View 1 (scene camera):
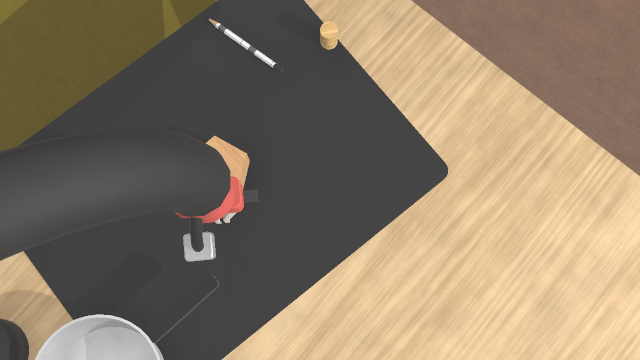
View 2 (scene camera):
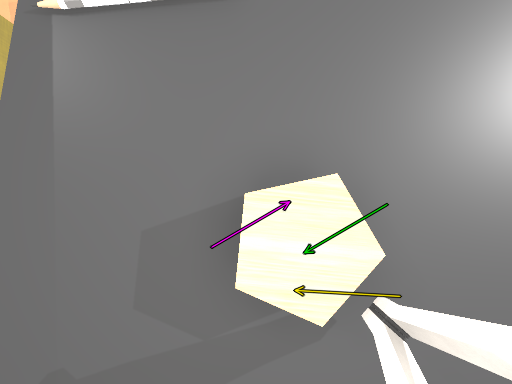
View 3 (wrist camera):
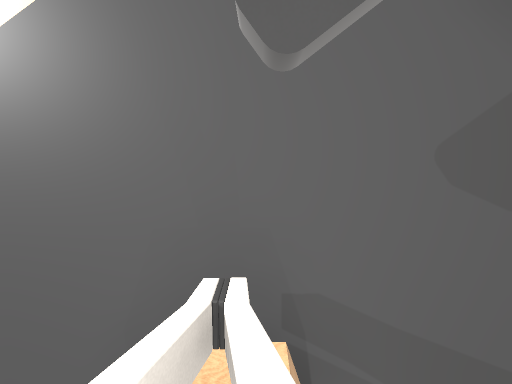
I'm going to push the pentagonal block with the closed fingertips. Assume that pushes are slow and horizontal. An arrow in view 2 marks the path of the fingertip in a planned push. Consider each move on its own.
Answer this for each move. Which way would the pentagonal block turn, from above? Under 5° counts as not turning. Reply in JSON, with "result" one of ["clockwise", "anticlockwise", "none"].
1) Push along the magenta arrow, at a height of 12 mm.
{"result": "clockwise"}
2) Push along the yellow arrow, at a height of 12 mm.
{"result": "clockwise"}
